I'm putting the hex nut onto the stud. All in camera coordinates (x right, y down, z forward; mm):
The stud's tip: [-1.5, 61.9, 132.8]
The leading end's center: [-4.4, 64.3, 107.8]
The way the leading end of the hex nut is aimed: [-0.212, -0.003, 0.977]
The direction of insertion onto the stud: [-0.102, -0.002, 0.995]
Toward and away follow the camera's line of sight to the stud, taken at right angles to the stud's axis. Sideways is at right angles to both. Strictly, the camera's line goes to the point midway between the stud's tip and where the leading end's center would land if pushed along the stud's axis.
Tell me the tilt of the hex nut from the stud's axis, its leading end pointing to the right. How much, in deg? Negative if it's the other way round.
-6
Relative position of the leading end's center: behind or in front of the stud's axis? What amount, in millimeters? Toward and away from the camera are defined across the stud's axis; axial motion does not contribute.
behind, 2 mm
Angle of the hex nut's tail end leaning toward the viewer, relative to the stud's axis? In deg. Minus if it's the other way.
-1
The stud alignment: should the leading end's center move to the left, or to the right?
right
